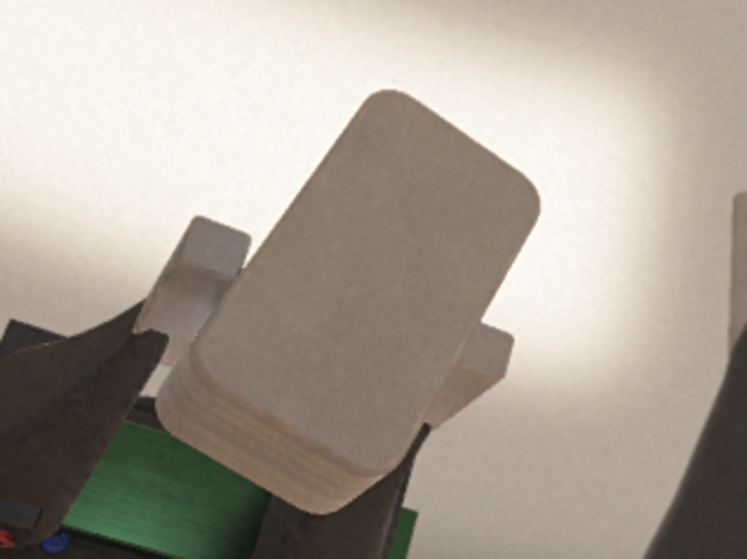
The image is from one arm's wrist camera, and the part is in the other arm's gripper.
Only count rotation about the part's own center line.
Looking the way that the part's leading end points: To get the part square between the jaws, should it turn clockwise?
yes
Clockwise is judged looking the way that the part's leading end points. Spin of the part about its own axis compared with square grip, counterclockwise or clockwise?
counterclockwise
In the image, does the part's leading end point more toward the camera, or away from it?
toward
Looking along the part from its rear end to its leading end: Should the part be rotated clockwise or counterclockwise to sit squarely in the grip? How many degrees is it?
clockwise, 14 deg
